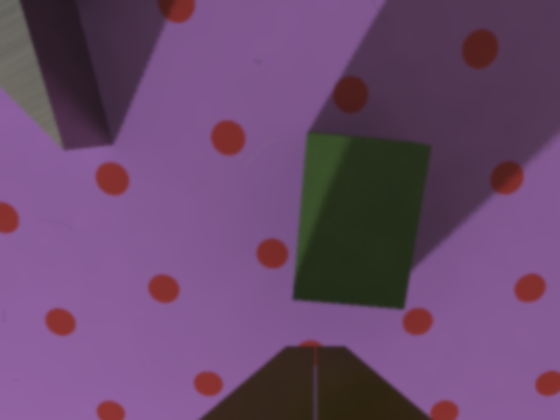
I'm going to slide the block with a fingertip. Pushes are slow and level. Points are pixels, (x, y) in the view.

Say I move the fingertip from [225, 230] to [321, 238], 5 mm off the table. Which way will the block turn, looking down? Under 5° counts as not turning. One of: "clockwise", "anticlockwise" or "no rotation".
anticlockwise
